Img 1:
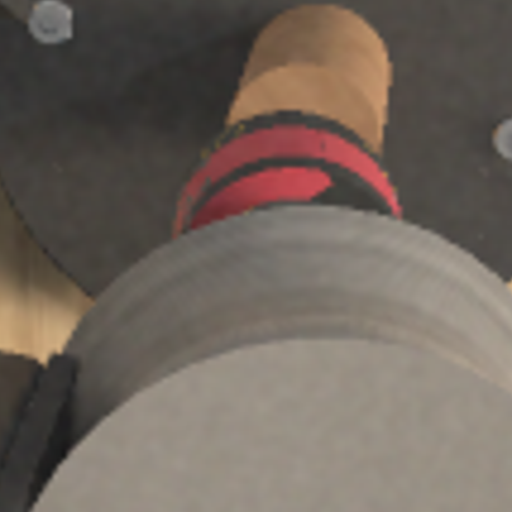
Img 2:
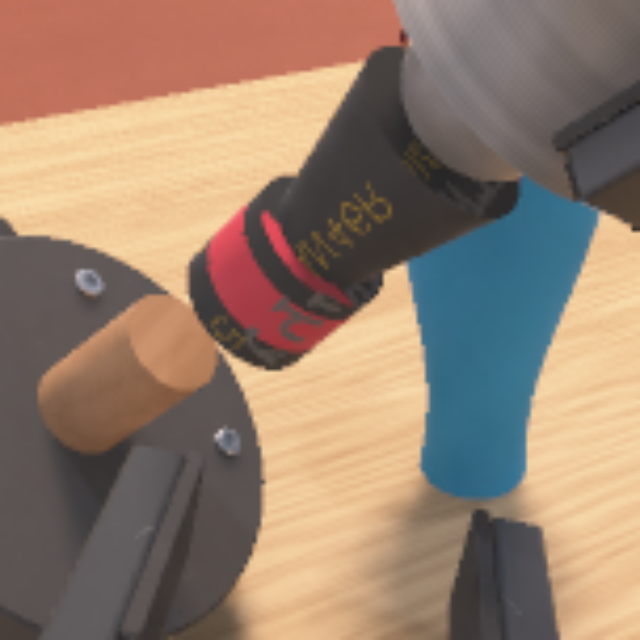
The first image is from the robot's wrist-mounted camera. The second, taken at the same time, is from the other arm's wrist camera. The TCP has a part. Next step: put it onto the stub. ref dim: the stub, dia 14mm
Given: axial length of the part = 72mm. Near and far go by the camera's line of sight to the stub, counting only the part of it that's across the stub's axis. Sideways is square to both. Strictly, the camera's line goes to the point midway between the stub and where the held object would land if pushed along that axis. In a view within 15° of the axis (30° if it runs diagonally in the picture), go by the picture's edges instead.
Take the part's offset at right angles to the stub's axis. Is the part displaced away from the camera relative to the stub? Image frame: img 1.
Yes
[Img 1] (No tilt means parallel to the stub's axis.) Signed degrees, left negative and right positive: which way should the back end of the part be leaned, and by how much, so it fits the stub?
-6°
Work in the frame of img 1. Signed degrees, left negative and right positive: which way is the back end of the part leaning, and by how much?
+6°
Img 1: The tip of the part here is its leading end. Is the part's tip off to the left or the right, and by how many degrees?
The left, 6°
